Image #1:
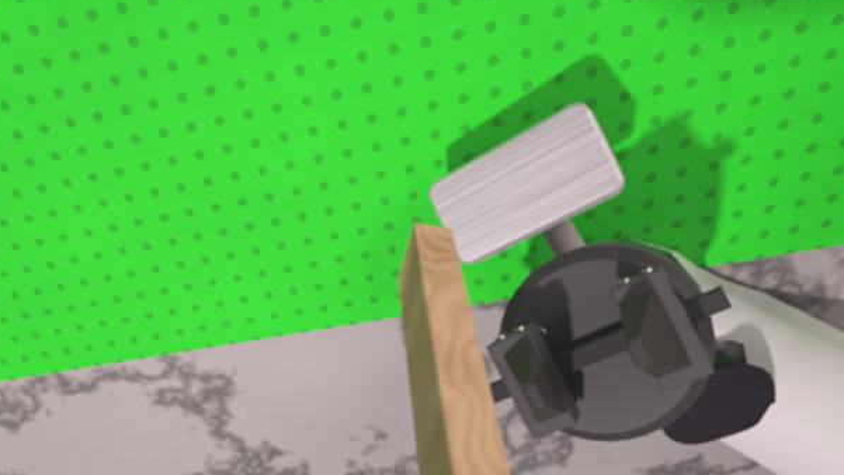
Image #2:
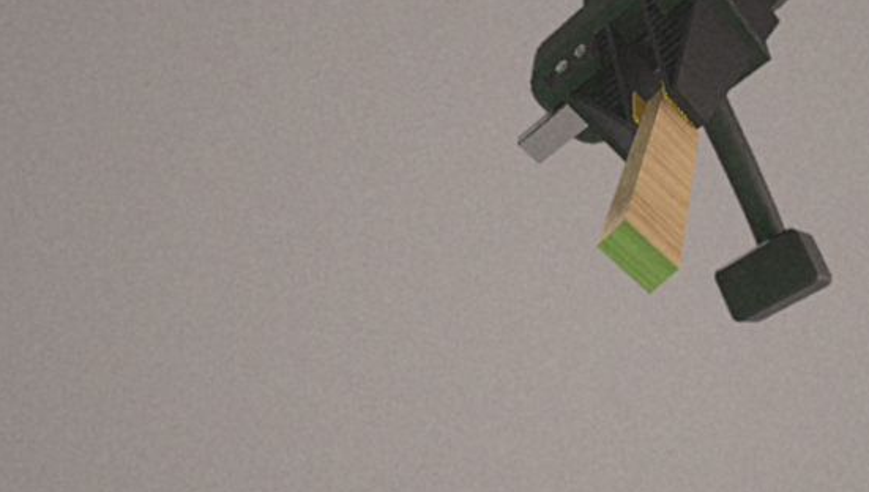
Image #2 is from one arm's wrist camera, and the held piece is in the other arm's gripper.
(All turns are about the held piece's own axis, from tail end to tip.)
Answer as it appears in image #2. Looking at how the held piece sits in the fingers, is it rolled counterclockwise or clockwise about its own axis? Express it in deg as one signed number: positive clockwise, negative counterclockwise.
-7
